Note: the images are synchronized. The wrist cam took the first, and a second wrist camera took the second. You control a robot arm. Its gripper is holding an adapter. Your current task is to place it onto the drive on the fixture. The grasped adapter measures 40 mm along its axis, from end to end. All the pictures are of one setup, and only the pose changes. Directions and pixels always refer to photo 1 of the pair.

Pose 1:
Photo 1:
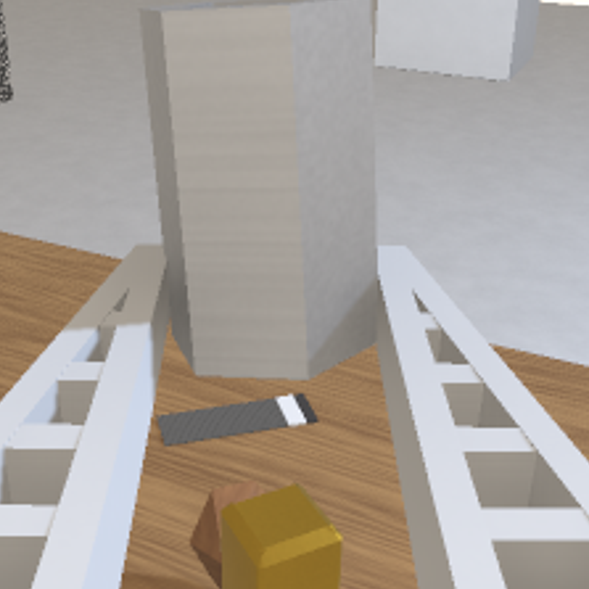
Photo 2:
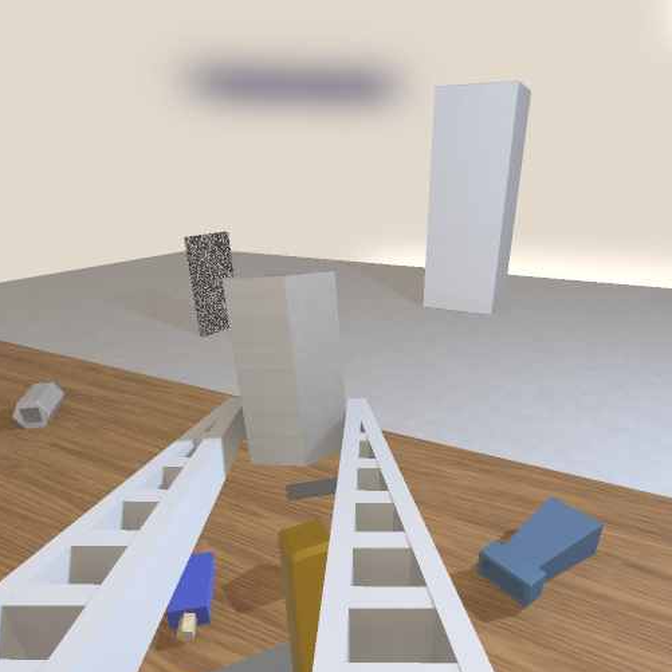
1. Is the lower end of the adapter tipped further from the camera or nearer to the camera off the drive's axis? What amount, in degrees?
Nearer, 8 deg

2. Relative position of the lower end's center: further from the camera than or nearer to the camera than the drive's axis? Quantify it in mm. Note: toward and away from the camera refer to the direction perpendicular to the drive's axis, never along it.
Further, 2.5 mm

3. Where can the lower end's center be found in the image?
(273, 340)

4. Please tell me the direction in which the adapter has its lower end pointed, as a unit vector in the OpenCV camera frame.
[0.06, 0.94, 0.32]

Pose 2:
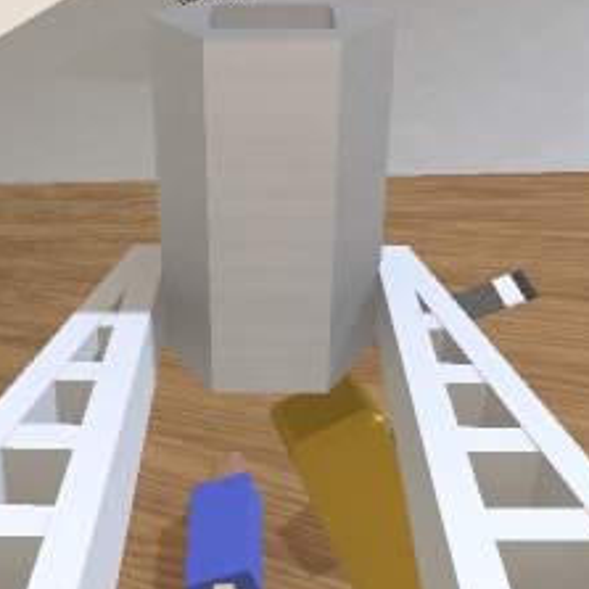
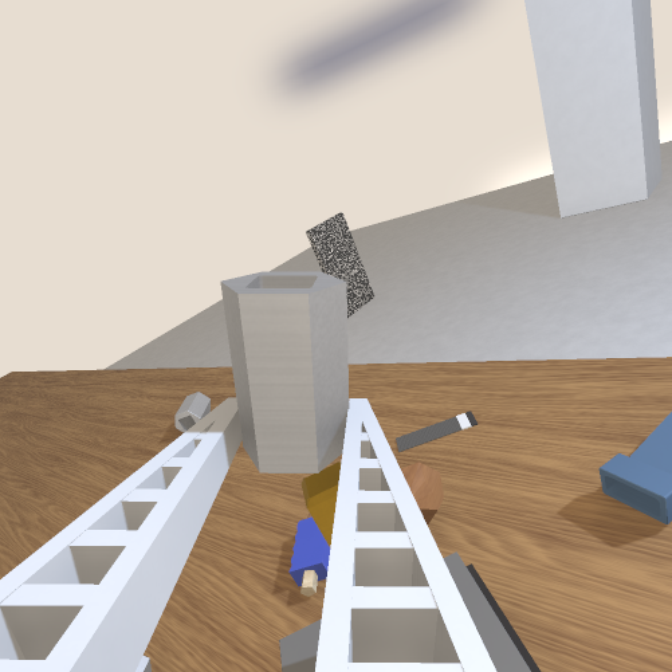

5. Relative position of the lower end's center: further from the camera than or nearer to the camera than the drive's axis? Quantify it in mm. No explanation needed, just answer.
Further, 1.9 mm

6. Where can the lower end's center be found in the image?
(270, 343)

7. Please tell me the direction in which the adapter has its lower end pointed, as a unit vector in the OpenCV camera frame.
[0.00, 0.89, 0.45]
